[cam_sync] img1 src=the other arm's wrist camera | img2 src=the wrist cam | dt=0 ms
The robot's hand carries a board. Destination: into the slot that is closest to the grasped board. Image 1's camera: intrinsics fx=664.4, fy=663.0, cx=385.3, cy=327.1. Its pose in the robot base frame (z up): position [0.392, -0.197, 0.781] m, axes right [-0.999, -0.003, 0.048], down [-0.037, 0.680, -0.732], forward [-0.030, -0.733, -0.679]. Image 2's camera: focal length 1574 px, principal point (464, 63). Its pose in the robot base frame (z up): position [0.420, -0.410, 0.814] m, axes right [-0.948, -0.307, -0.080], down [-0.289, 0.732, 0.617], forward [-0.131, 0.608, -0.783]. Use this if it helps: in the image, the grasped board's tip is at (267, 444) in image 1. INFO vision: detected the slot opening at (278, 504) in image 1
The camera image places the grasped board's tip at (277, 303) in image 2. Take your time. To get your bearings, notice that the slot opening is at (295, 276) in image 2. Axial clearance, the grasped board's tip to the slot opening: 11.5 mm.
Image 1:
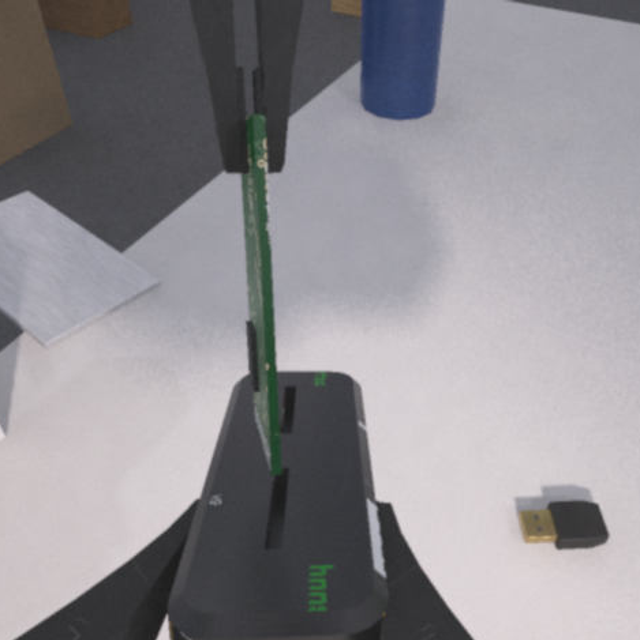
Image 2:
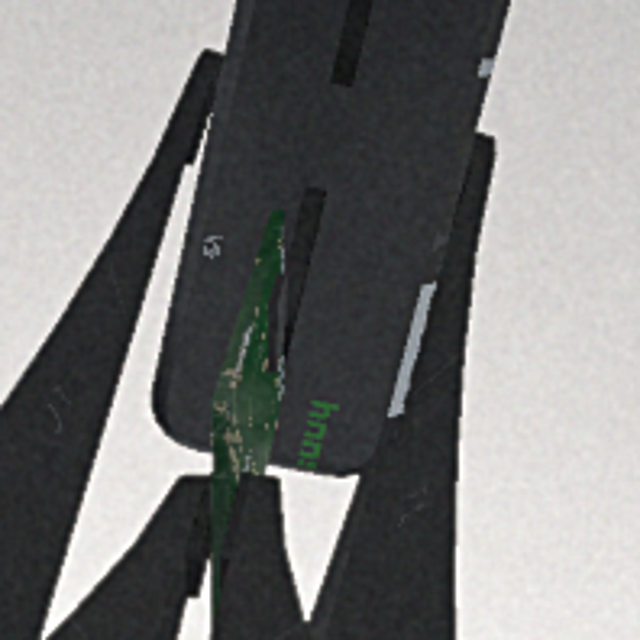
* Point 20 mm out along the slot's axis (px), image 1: (276, 403)
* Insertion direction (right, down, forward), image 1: [-0.05, 0.94, 0.33]
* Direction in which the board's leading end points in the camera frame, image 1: [0.00, 0.96, 0.28]
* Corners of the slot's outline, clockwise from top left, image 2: (305, 185), (327, 190), (285, 364), (263, 360)
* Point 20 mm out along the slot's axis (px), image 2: (285, 347)
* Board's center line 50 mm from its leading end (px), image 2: (226, 504)
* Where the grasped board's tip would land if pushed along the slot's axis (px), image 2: (283, 265)
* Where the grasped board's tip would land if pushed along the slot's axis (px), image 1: (268, 500)
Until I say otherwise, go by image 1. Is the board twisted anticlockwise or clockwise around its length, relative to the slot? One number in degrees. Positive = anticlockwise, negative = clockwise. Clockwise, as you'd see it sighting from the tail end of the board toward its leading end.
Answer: 12
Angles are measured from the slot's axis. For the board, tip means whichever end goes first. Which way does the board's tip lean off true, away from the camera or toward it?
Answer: Toward
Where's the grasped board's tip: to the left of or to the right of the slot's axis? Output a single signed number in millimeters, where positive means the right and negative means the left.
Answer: -1.7
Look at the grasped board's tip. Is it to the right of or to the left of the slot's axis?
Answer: Left
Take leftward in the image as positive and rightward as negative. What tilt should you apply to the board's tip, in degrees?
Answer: 2°
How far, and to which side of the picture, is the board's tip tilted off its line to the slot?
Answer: 2° to the right
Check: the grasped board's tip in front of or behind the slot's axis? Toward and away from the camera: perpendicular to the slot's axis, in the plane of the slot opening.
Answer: Behind
